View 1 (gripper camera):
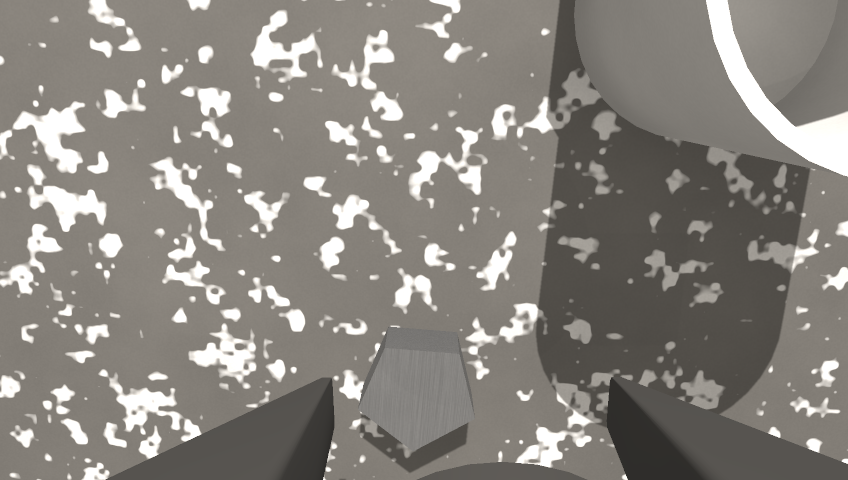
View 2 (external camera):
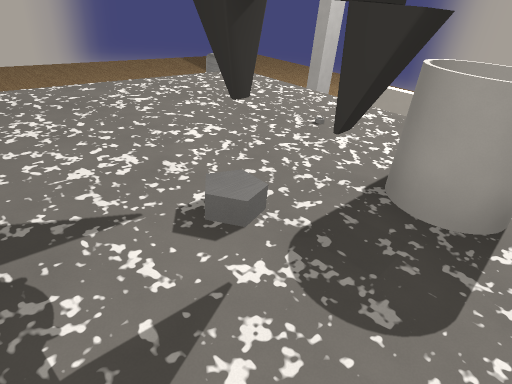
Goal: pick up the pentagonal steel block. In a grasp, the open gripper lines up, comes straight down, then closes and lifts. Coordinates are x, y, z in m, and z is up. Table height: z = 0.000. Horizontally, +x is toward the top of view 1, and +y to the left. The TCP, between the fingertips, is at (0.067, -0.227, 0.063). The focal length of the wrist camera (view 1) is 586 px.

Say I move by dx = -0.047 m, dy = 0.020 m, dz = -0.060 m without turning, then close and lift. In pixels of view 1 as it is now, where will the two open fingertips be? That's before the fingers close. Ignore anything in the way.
(312, 429) and (500, 429)

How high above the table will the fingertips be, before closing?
0.003 m

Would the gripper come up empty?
Yes

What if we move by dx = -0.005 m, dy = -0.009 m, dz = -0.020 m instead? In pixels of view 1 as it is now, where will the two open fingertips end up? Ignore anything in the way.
(376, 380) and (618, 380)

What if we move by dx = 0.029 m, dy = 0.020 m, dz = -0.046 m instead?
(292, 248) and (513, 247)

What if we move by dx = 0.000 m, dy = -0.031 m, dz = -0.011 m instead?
(450, 381) and (708, 381)
